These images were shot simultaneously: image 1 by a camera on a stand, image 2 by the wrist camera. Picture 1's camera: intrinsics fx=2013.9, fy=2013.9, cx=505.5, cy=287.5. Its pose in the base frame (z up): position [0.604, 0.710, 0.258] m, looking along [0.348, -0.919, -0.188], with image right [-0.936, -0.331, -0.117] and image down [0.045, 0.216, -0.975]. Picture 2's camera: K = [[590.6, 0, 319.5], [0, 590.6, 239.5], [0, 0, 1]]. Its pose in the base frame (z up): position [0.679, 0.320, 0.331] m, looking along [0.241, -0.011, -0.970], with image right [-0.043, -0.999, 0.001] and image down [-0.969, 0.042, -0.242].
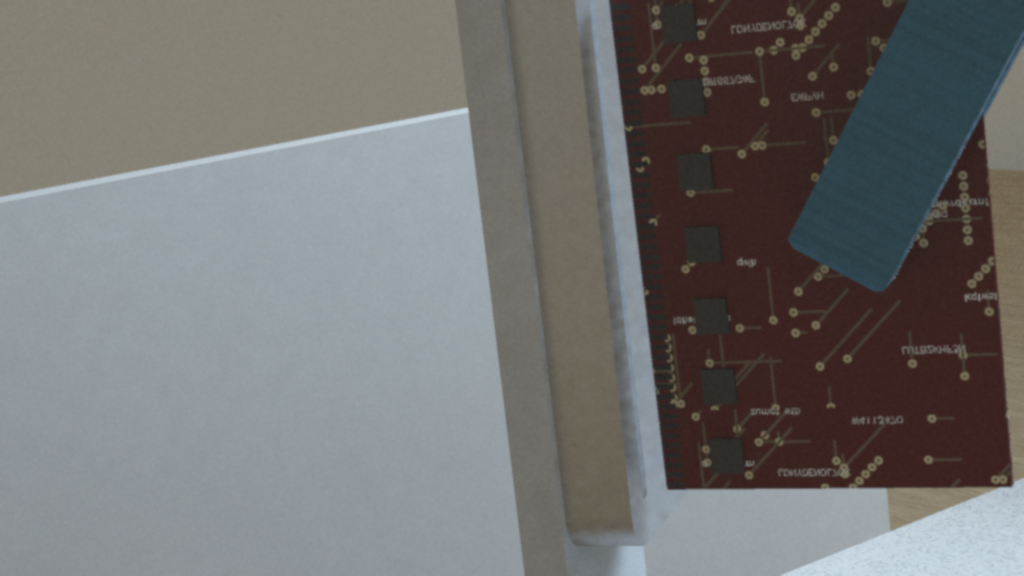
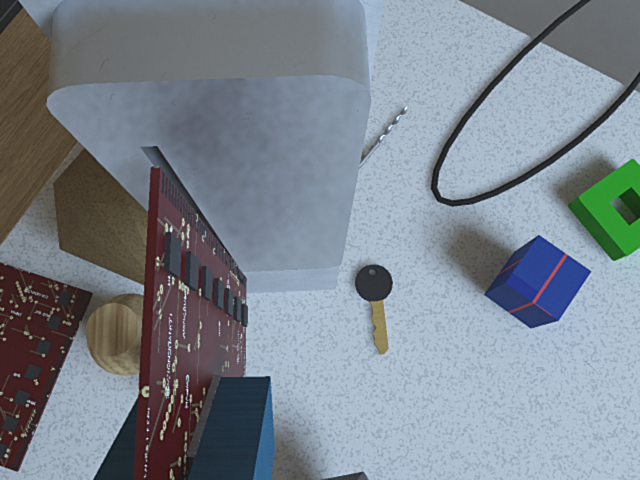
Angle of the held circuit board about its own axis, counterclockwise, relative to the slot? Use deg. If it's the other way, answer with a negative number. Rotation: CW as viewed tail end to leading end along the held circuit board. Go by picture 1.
1
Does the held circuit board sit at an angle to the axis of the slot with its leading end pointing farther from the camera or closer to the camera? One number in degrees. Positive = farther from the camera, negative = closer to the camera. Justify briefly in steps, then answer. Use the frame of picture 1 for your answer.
Leading end at [638, 244]
50 mm back along its center line: [898, 229]
If it were straight, that would be at [899, 229]
The difference has a component of 1.1 px closer to the camera
At about 0.89 px/mm, that's 1.1 / 0.89 = 1.2 mm
Its tail end leans asin(1.2 / 50) = 1° that way, so its leading end points farther from the camera
So: 1
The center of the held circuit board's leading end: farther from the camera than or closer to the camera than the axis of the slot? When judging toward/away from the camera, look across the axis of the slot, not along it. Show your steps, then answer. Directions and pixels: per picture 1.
Picture 1: leading end at [638, 244], slot at [618, 246]
Picture 2: leading end at [214, 240], slot at [205, 227]
Let g be the gap along the axis, d the offset away from picture 1's camera, and s the offset downward in picture 1
s ≈ -0.3 mm
In picture 1 it looks 3.9 mm out along the axis: 0.96 g + 0.29 d = 3.9
In picture 2 it looks 2.2 mm across the axis (right is positive): 1.0 d = 2.2
Solving: g = 3.4 mm, d = 2.2 mm
So: Farther
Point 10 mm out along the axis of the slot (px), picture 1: [668, 243]
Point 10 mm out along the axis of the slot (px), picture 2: [205, 266]
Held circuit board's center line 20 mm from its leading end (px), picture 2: [212, 322]
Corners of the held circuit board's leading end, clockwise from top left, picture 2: [155, 171], [164, 171], [245, 275], [240, 276]
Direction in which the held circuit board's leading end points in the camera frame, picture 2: [-0.02, -0.97, 0.25]
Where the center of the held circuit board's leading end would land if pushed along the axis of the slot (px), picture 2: [214, 226]
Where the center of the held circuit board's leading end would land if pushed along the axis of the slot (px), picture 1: [621, 244]
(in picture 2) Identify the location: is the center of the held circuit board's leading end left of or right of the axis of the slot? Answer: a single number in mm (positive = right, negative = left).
2.2
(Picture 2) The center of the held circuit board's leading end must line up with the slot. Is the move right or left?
Left
